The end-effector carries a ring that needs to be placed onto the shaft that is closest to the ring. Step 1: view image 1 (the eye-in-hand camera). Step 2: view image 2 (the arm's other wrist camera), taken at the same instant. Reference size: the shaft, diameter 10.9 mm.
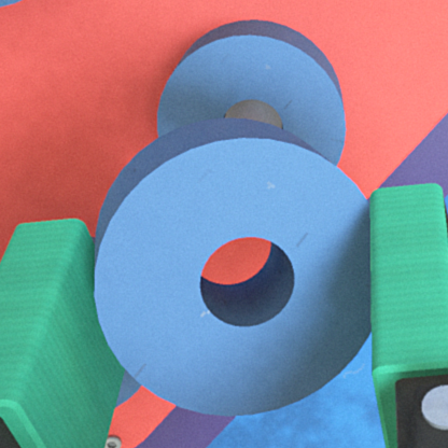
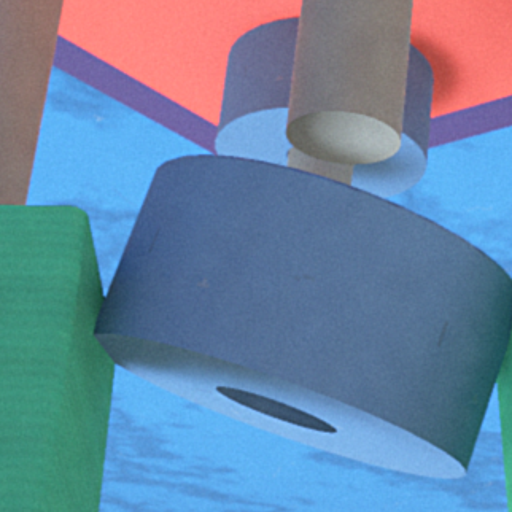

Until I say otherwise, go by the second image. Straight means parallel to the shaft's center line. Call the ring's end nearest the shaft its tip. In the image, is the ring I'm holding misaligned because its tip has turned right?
Yes
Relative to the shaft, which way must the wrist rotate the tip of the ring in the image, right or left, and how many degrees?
Left, 13 degrees
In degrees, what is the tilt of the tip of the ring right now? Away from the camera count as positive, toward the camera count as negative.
-6°
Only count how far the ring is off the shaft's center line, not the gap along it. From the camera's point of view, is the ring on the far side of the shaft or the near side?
The near side
